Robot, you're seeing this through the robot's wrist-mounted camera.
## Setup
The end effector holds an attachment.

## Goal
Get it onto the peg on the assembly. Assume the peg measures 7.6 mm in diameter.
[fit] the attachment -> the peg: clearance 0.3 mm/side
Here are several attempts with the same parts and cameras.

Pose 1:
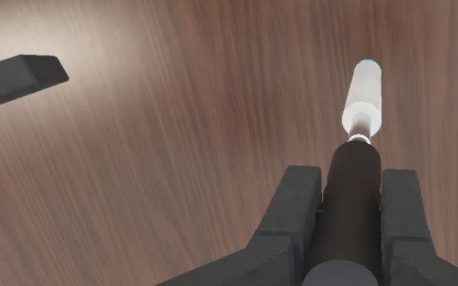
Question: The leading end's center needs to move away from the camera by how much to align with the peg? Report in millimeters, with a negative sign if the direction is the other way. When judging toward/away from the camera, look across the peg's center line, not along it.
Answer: 0

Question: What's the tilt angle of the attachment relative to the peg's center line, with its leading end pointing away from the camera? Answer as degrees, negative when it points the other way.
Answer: 0
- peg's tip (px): (358, 145)

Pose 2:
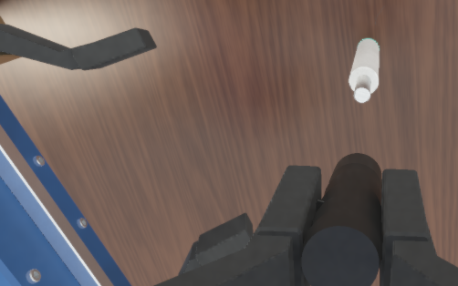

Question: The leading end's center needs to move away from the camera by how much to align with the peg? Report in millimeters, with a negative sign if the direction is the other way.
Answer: -3

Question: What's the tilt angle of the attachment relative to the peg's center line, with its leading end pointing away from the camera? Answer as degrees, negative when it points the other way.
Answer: 14
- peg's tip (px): (361, 96)

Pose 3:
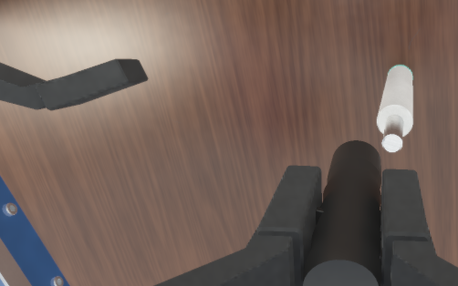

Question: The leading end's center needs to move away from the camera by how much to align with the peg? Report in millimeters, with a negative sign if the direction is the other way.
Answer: 3
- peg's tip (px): (392, 144)

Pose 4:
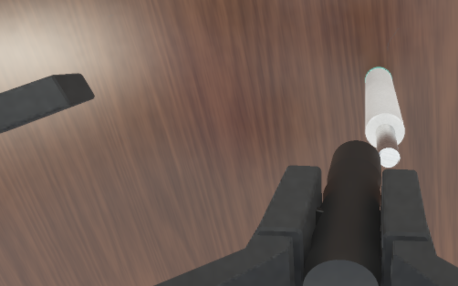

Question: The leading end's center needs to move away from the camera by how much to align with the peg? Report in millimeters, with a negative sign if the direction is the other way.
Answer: 5

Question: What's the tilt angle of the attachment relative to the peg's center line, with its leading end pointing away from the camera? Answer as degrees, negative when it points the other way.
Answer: 0
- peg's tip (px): (388, 159)

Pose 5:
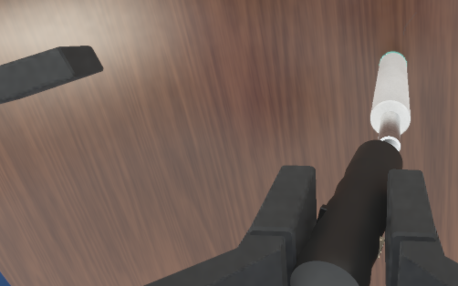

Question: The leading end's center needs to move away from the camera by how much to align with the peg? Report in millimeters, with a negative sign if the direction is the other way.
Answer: 1

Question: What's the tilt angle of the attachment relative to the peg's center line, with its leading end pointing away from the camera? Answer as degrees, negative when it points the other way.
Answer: 1
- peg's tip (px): (388, 147)

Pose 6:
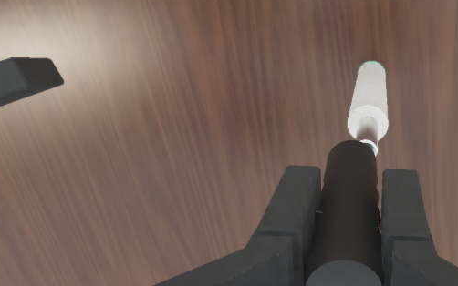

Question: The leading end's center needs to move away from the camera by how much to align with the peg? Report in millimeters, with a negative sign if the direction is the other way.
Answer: -1

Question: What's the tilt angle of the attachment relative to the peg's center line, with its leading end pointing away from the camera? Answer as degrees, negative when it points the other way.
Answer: 0
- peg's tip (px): (365, 151)

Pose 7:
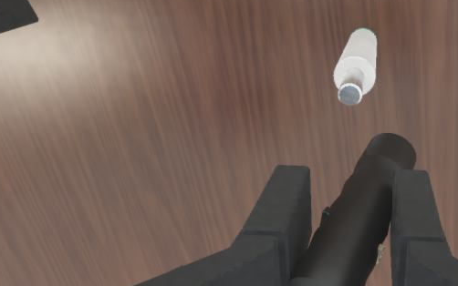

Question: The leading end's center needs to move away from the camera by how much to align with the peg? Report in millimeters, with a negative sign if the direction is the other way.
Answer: -13

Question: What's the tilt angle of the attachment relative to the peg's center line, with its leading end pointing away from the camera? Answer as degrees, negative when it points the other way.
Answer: -12
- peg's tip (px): (349, 95)

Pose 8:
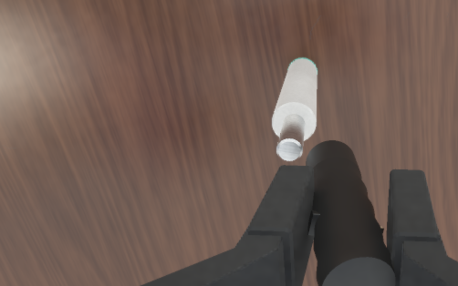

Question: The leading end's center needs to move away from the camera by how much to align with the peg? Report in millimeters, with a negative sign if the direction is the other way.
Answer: -3

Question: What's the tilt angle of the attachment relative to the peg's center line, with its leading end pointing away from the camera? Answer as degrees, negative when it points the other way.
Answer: 0
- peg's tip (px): (289, 151)
